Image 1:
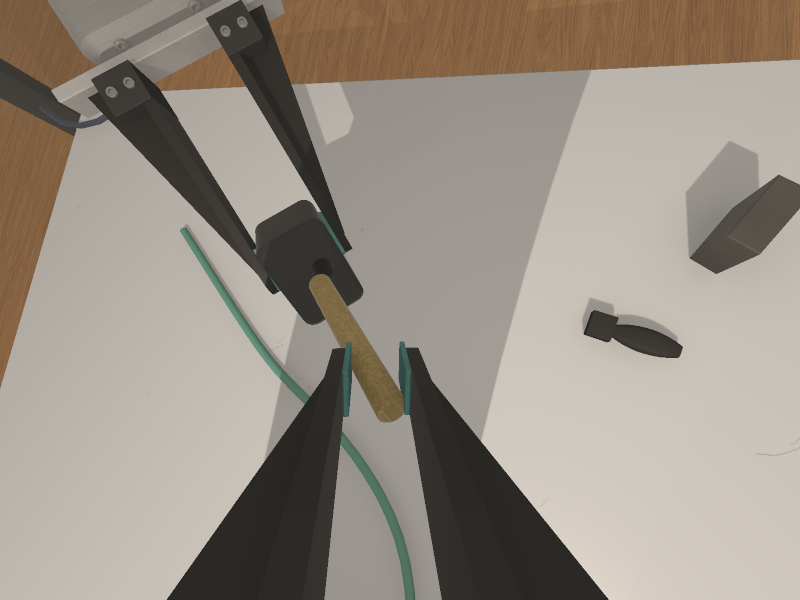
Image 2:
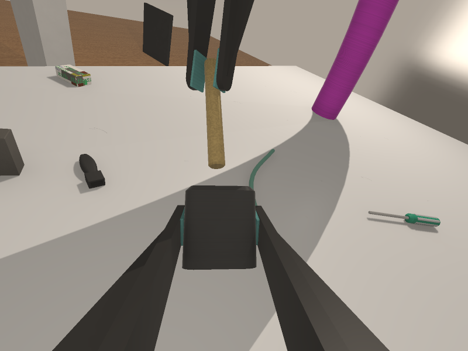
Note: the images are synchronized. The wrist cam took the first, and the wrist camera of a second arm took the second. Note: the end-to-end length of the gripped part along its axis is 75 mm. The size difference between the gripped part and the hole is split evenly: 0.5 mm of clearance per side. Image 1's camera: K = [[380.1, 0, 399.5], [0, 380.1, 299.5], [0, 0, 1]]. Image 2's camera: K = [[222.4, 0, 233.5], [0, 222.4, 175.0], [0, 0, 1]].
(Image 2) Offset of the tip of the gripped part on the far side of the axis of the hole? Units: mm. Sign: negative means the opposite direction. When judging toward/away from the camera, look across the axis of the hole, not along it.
-1.6

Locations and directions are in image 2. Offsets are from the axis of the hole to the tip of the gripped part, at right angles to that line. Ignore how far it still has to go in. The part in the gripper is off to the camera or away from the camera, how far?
To the camera, 1.6 mm.

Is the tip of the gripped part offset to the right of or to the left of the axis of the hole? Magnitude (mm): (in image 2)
right, 3.4 mm

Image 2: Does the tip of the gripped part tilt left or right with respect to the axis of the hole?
right

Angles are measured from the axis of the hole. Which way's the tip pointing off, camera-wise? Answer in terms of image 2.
Toward the camera.

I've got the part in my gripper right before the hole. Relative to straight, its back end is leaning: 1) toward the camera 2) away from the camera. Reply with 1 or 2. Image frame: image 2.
2
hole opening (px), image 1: [323, 269]
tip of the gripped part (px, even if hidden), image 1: [319, 282]
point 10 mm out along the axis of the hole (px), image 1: [326, 278]
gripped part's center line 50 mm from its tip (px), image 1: [362, 357]
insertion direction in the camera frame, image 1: [-0.33, -0.46, 0.83]
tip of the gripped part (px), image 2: [216, 166]
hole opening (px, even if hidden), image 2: [210, 191]
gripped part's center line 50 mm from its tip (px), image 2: [212, 93]
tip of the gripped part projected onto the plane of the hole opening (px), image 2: [216, 190]
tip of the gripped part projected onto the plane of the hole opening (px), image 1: [314, 270]

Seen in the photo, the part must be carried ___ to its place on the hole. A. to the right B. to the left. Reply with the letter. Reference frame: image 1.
A

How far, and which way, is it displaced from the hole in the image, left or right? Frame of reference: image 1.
3.6 mm left
